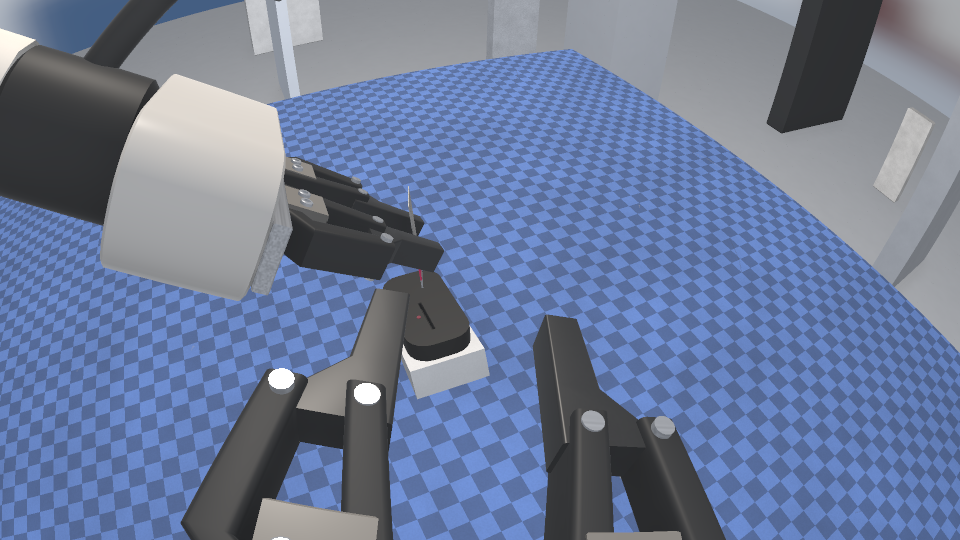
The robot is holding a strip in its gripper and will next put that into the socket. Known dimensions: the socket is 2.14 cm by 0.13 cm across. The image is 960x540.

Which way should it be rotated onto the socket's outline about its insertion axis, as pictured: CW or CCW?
CCW
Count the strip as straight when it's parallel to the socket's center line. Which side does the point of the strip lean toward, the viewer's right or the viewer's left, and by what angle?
The viewer's right, 2°
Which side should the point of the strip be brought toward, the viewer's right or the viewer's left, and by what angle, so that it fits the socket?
The viewer's left, 2°
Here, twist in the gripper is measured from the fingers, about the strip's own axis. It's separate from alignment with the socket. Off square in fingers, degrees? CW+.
+16°
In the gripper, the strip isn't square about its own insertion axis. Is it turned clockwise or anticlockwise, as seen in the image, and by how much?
clockwise, 16°
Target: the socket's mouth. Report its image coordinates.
[426, 315]
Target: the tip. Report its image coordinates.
[421, 275]
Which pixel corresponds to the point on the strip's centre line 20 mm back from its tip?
[415, 236]
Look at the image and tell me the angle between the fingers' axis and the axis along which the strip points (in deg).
56°
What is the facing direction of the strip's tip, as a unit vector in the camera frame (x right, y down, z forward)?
[0.09, 0.83, 0.54]
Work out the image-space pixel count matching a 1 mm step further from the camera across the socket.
1.3
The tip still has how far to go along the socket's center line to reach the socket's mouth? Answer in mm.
21.9 mm
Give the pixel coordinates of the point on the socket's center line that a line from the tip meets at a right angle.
[421, 277]
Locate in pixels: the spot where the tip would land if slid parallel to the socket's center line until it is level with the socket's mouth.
[426, 312]
